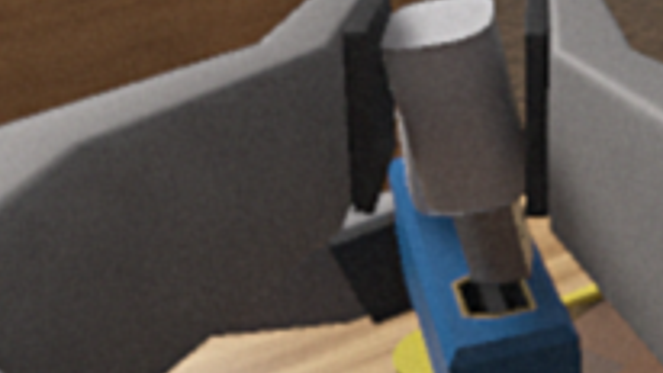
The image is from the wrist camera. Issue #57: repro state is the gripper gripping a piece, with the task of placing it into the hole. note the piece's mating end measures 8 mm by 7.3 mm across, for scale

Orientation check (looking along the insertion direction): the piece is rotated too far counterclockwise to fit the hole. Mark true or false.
False
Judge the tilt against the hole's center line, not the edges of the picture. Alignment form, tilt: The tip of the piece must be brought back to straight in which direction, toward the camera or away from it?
The tip must be brought back 4° away from the camera.
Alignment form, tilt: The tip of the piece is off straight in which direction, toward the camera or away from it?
The tip is off straight by 4° toward the camera.
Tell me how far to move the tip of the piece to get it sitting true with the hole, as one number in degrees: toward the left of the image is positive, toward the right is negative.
8°
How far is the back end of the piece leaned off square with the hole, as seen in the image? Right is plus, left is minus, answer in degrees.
-8°
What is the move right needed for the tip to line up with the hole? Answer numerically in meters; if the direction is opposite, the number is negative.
-0.0017
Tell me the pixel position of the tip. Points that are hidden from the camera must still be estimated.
x=503, y=264
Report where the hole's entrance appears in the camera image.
x=492, y=292
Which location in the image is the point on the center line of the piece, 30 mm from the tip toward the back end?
x=443, y=50
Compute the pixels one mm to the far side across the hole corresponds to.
5.2
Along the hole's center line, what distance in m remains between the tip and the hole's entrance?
0.0052 m
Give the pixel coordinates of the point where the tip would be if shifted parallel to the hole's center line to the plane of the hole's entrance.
x=506, y=295
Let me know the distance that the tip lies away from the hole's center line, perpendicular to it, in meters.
0.0019 m
